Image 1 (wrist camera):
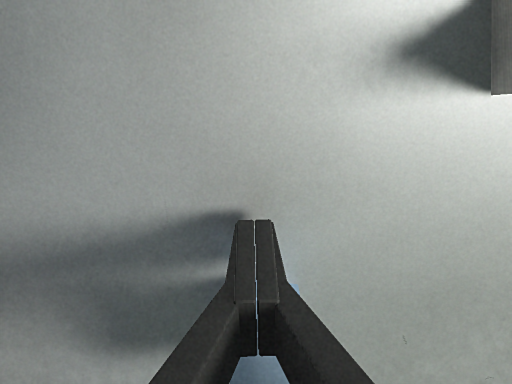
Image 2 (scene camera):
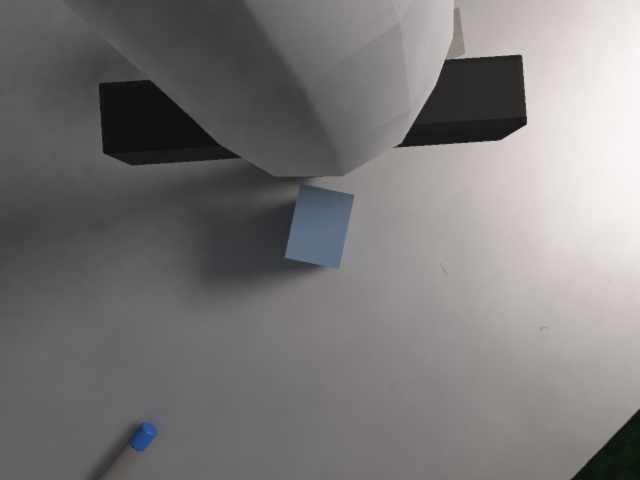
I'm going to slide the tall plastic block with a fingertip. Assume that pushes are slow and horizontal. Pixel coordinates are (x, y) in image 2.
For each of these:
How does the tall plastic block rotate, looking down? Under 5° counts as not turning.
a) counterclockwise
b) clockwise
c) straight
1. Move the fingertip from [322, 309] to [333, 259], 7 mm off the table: a
